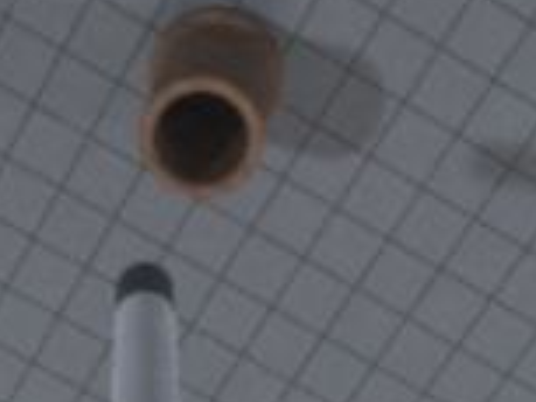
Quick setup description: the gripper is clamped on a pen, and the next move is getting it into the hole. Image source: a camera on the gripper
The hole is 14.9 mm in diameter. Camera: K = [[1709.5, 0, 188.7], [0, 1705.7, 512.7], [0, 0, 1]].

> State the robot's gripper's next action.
Swing the pen's rear end 5 degrees to the left and 4 degrees further from the camera, pivoting on its leading end. Move the pen 2.7 mm nearer to the camera. Then slide it straight in.
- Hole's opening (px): [200, 139]
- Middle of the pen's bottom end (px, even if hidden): [145, 287]
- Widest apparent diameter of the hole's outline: 95 px
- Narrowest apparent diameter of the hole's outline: 92 px
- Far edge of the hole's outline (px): [189, 183]
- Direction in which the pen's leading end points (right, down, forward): [-0.02, -0.45, 0.89]
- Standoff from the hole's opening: 59.1 mm
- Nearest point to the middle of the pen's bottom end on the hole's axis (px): [168, 272]
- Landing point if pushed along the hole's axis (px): [181, 151]
